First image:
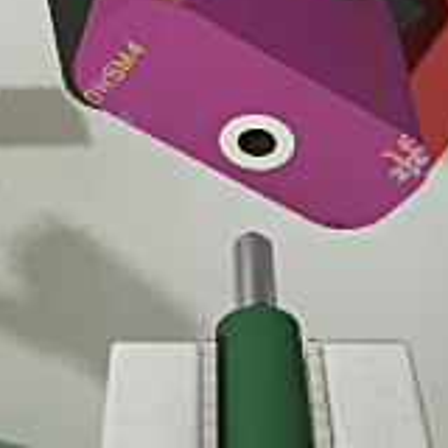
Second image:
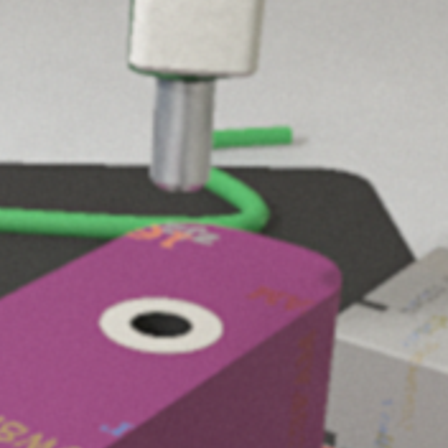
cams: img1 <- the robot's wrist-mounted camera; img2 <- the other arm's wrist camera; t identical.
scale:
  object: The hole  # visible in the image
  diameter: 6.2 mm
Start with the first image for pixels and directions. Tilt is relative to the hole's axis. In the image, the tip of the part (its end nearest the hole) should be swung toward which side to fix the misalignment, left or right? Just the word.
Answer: right
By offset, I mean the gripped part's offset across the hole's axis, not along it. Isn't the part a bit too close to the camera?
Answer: No
